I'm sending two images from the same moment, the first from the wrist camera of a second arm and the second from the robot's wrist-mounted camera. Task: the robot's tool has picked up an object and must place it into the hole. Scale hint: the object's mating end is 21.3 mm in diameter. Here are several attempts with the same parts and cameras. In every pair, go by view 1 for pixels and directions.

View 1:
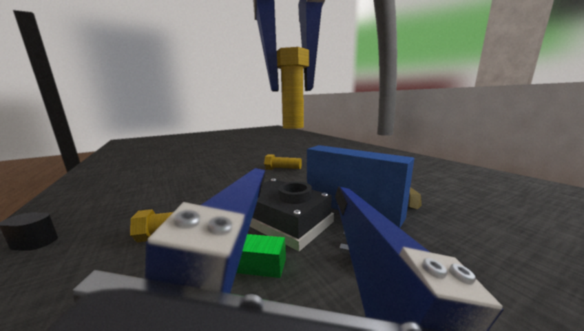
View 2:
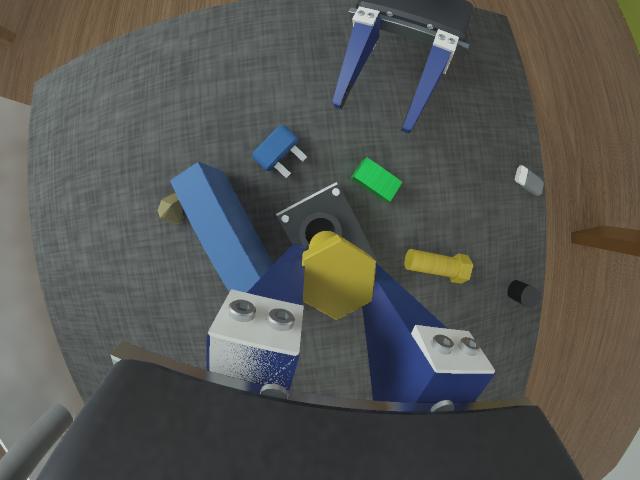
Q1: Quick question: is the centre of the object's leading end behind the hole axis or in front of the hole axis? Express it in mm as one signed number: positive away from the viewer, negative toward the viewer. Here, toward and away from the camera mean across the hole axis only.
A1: +2

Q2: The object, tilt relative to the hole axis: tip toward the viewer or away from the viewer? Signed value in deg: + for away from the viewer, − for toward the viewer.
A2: -1
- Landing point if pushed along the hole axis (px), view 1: [294, 186]

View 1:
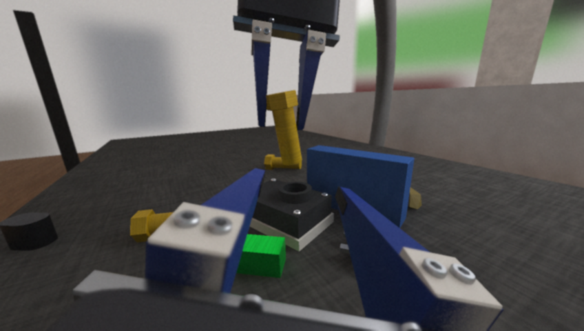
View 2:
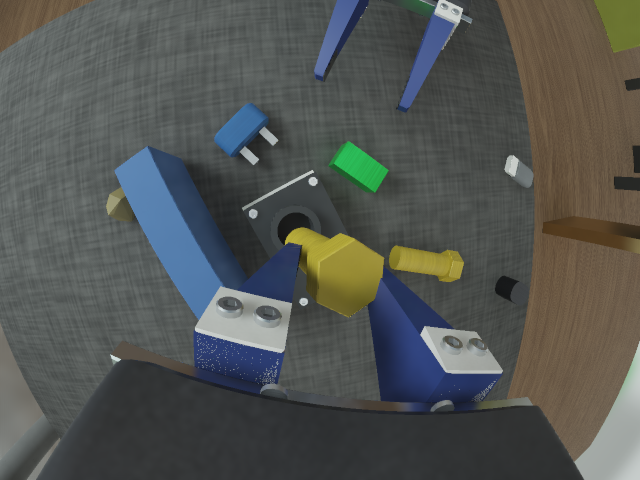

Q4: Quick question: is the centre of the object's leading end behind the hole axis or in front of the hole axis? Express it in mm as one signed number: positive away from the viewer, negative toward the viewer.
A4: +4

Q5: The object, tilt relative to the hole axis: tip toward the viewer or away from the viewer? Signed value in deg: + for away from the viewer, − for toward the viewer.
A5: +3
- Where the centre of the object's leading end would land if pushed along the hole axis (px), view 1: [292, 186]

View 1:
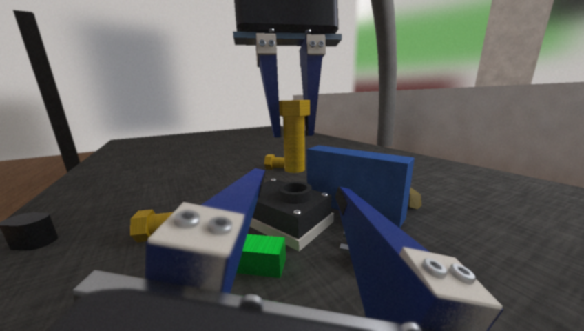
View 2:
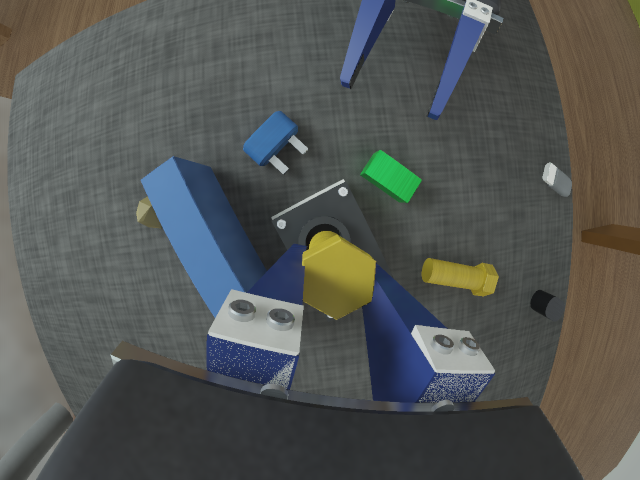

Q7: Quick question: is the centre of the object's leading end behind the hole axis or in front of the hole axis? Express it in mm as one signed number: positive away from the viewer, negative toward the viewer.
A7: 0

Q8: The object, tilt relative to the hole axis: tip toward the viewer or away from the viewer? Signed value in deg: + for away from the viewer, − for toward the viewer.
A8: 0
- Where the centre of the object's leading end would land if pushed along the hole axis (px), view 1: [295, 187]

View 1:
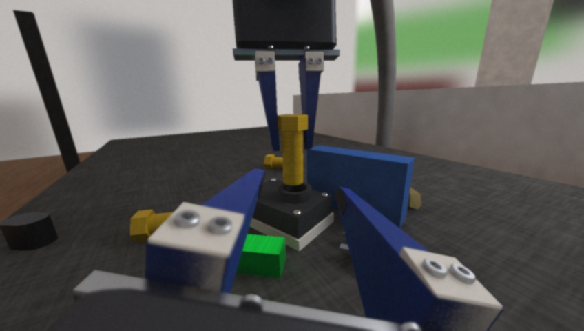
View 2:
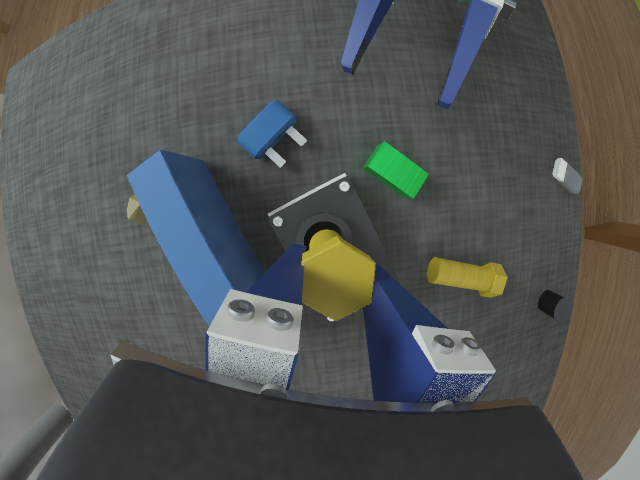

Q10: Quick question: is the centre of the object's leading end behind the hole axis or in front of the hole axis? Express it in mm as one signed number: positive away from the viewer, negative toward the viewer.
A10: +1

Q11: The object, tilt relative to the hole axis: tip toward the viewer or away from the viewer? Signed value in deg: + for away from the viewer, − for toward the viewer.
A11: 0
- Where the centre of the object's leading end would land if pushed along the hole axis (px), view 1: [293, 187]

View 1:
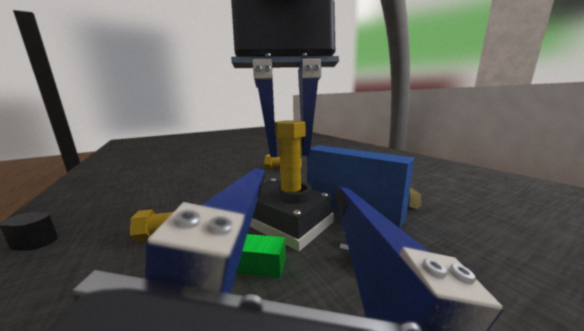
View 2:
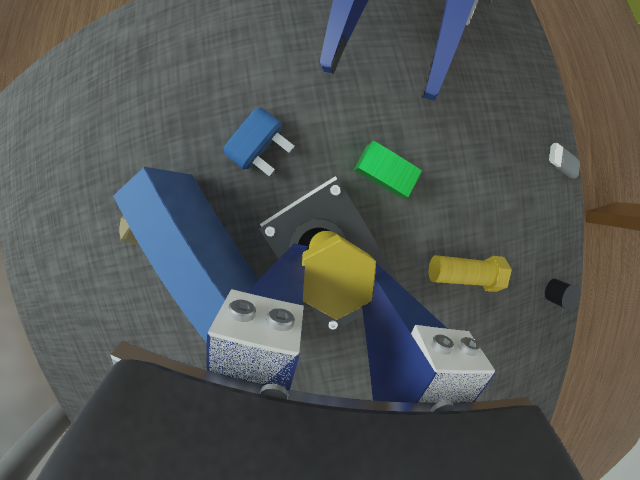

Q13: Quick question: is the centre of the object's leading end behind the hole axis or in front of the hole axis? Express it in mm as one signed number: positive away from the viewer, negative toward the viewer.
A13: -2

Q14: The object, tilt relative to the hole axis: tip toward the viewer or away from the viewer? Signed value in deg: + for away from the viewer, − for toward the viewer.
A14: 0
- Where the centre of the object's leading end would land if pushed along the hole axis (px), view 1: [291, 188]

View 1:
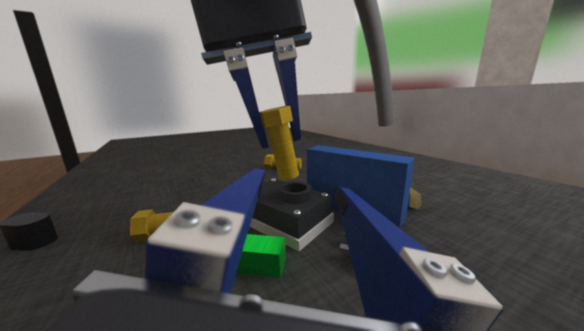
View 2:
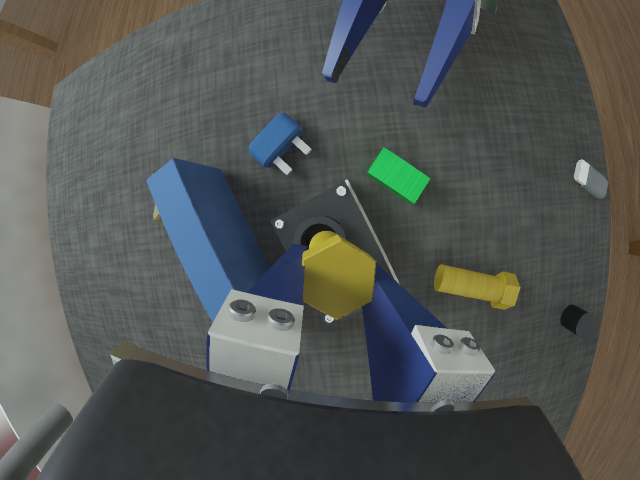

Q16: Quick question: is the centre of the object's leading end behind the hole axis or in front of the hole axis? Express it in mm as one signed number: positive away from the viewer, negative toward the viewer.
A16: -1

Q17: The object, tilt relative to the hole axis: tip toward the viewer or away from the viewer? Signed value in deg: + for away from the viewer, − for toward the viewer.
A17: +2
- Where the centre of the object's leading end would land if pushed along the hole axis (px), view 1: [289, 188]
